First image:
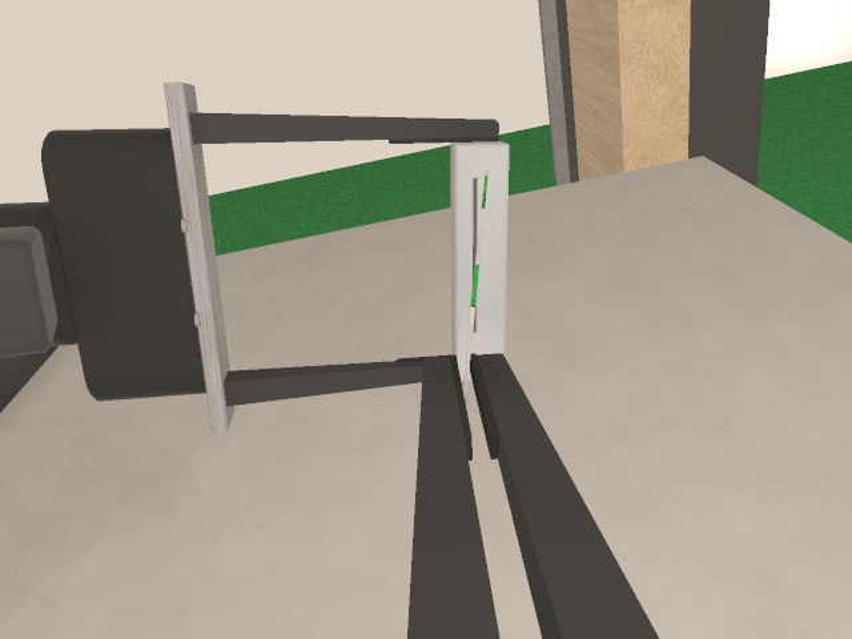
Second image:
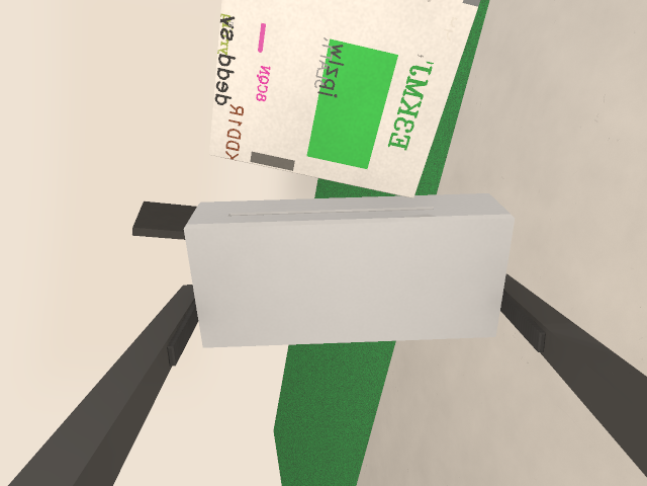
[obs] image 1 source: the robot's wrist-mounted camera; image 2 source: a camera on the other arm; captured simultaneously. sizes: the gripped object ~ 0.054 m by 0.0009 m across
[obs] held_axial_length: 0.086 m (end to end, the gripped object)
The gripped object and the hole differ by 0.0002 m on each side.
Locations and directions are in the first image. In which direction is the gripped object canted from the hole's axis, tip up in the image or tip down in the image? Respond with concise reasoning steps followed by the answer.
Tip at [479, 250]
50 mm back along its center line: [471, 329]
If it were straight, that would be at [495, 289]
The difference has a component of 41.4 px down in the image
At about 3.73 px/mm, that's 41.4 / 3.73 = 11.1 mm
Its back end leans asin(11.1 / 50) = 13° that way, so its tip points up in the image
Final answer: up

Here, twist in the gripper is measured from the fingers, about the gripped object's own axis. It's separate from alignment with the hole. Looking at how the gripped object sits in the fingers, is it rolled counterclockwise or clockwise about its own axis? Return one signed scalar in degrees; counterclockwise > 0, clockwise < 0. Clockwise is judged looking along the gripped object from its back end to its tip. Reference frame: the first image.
-5

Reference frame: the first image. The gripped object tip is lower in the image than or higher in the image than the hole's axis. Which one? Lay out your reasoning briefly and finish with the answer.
Tip at [479, 250], hole at [474, 258]
Gap along the axis ≈ 9.5 mm
Pushed straight in, it lands at [477, 244]
Its miss has a component of 14.1 px up in the image
Scale that way ≈ 2.86 px/mm
Offset = 14.1 / 2.86 = 4.9 mm
Final answer: higher

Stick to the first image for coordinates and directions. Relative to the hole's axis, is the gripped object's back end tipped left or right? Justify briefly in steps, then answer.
Tip at [479, 250]
50 mm back along its center line: [471, 329]
If it were straight, that would be at [495, 289]
The difference has a component of 22.5 px left
At about 3.89 px/mm, that's 22.5 / 3.89 = 5.8 mm
Its back end leans asin(5.8 / 50) = 7° that way, so its tip points right
Final answer: left

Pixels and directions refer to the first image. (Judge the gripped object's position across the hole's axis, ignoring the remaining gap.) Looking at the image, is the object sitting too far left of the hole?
No

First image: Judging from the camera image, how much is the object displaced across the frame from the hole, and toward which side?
0.8 mm toward the right

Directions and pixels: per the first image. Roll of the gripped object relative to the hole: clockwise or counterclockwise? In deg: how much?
clockwise, 4°
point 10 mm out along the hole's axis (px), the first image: [476, 265]
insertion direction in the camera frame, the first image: [0.00, -0.31, 0.95]
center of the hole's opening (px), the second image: [332, 211]
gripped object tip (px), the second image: [312, 176]
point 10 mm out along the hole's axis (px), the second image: [331, 175]
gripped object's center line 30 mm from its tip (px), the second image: [337, 56]
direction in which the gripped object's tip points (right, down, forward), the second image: [-0.20, 0.83, 0.51]
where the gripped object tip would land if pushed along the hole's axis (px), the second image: [313, 210]

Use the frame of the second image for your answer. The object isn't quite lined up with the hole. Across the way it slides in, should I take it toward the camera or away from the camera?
toward

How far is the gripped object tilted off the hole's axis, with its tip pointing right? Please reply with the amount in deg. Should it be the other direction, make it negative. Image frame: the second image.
-13

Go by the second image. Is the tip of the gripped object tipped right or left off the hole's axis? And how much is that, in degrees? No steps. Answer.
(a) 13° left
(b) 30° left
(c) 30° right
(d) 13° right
a

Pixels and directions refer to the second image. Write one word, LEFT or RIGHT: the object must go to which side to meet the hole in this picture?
RIGHT

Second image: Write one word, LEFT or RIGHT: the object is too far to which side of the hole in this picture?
LEFT
